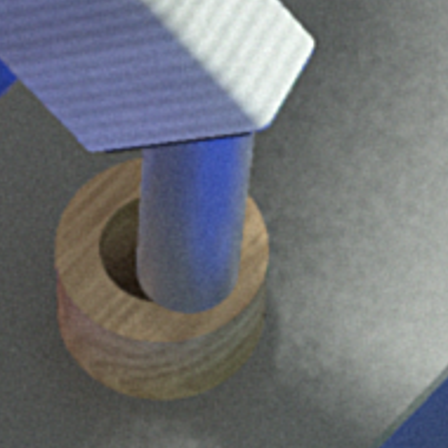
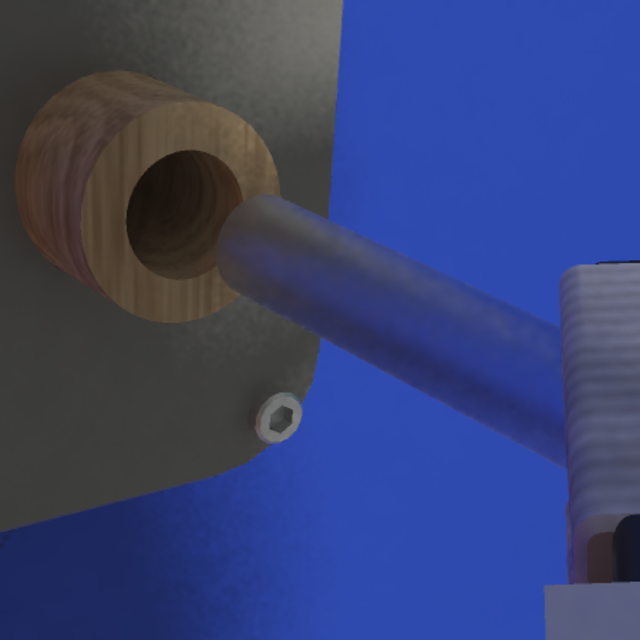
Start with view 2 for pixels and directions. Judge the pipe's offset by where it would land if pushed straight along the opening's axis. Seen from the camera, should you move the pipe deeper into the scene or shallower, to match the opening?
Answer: Shallower
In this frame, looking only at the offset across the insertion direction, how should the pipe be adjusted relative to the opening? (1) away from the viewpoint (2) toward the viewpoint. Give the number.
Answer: 2
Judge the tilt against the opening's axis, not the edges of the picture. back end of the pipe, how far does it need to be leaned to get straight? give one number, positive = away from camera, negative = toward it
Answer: -3°
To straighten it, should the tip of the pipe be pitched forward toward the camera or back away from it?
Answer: The tip should be pitched back away from the camera.
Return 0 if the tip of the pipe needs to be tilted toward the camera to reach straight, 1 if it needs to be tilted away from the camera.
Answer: 1
